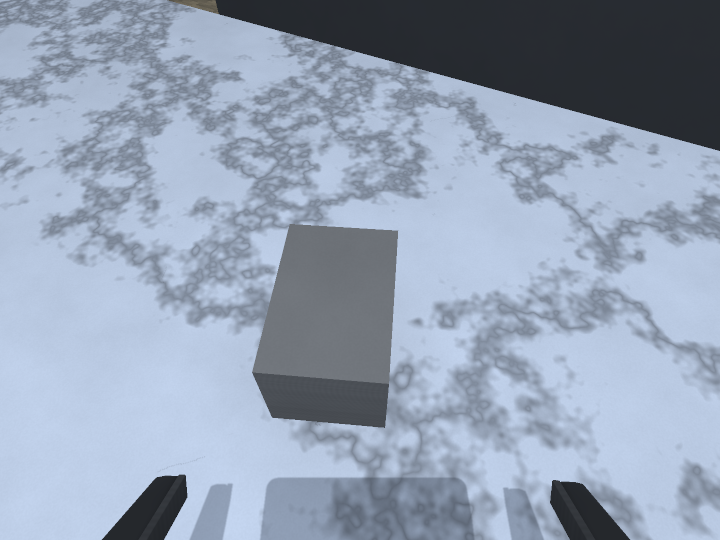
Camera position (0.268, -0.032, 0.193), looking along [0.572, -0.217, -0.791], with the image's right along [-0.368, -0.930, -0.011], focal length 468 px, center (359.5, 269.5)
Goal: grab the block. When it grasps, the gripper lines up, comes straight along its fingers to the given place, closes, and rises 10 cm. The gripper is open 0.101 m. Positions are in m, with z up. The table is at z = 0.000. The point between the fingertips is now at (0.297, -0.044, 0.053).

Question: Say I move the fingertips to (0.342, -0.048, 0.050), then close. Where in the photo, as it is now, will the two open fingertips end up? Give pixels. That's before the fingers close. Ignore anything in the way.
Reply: (182, 352) and (478, 355)

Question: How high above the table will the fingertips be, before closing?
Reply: 0.050 m

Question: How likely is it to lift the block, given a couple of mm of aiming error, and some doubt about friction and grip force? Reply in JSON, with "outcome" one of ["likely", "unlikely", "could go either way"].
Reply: {"outcome": "unlikely"}

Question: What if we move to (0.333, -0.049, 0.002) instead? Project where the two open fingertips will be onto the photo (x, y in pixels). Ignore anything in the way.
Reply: (223, 425) and (469, 428)

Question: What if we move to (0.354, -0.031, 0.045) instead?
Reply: (131, 347) and (415, 349)

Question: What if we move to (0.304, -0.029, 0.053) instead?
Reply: (131, 480) and (491, 486)

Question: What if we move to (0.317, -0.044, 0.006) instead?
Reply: (216, 463) and (480, 467)

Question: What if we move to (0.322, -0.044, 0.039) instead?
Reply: (188, 421) and (491, 425)

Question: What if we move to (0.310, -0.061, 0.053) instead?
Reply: (236, 419) and (571, 424)

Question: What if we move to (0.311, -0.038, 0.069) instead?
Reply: (138, 429) and (518, 434)
